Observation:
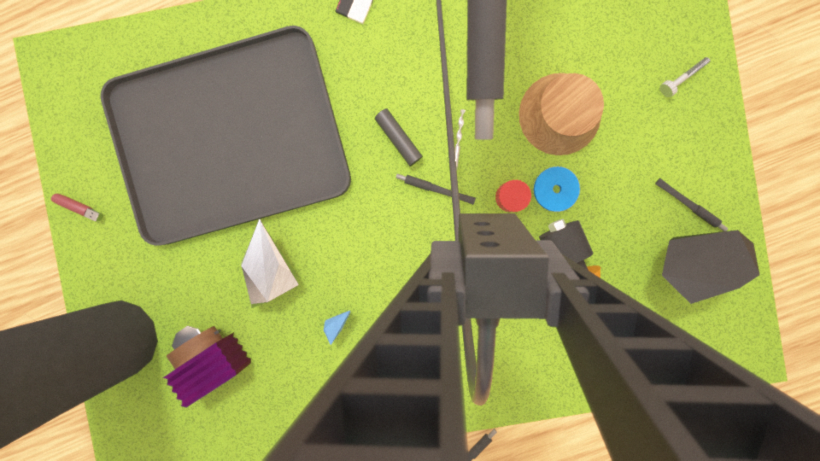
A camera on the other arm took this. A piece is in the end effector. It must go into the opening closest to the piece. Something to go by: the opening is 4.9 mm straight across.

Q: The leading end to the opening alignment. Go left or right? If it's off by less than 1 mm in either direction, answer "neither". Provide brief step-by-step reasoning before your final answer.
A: Leading end at (483, 139), opening at (489, 244)
Gap along the axis ≈ 25.8 mm
Pushed straight in, it lands at (481, 243)
Its miss has a component of 8.1 px left
Scale that way ≈ 4.02 px/mm
Offset = 8.1 / 4.02 = 2.0 mm
=> Right
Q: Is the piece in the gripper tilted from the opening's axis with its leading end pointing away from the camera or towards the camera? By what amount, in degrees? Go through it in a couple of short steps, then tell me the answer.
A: Leading end at (483, 139)
20 mm back along its center line: (485, 48)
If it were straight, that would be at (485, 48)
The difference has a component of 0.0 px towards the camera
At about 0.72 px/mm, that's 0.0 / 0.72 = 0.0 mm
Its tail end leans asin(0.0 / 20) = 0° that way
=> 0°
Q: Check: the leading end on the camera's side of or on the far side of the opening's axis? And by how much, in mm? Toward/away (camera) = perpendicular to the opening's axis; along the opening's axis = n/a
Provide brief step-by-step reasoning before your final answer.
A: Leading end at (483, 139), opening at (489, 244)
Gap along the axis ≈ 25.8 mm
Pushed straight in, it lands at (481, 243)
Its miss has a component of 1.1 px away from the camera
Scale that way ≈ 1.14 px/mm
Offset = 1.1 / 1.14 = 1.0 mm
=> Far side, 1.0 mm
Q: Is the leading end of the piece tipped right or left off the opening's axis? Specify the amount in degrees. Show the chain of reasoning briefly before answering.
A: Leading end at (483, 139)
20 mm back along its center line: (485, 48)
If it were straight, that would be at (485, 48)
The difference has a component of 0.0 px right
At about 4.52 px/mm, that's 0.0 / 4.52 = 0.0 mm
Its tail end leans asin(0.0 / 20) = 0° that way
=> 0°
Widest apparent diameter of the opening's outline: 20 px
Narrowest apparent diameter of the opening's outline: 6 px
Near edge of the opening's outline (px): (489, 247)
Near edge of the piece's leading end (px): (483, 139)
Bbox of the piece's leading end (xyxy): [474, 138, 493, 139]
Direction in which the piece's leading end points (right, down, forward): [0.02, 0.96, 0.27]
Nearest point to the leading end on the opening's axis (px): (492, 139)
